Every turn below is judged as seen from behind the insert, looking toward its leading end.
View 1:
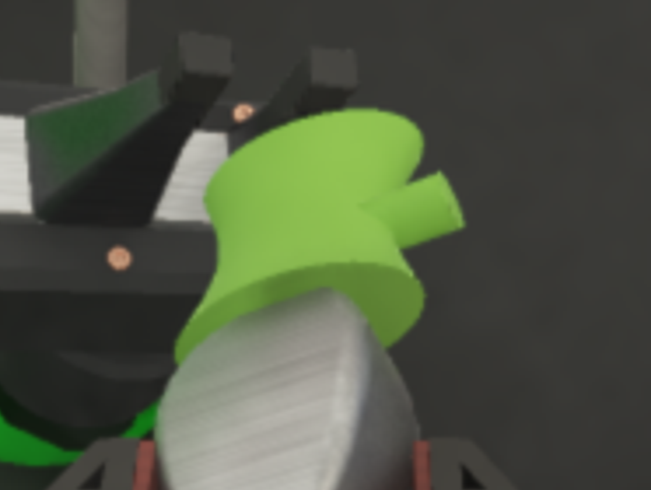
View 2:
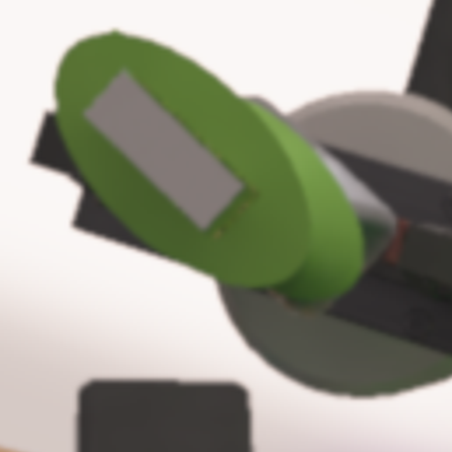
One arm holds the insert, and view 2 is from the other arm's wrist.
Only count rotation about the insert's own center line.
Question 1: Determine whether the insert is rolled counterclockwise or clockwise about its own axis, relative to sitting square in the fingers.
Counterclockwise
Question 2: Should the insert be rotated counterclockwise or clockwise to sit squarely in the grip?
Clockwise
